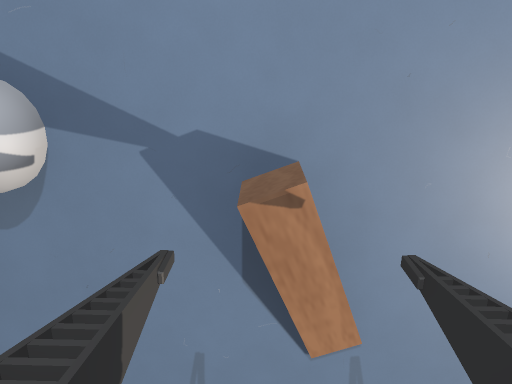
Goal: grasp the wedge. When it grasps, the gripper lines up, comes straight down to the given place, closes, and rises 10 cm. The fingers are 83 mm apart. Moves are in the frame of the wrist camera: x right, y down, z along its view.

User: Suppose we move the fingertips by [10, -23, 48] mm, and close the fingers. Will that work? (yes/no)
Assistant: yes
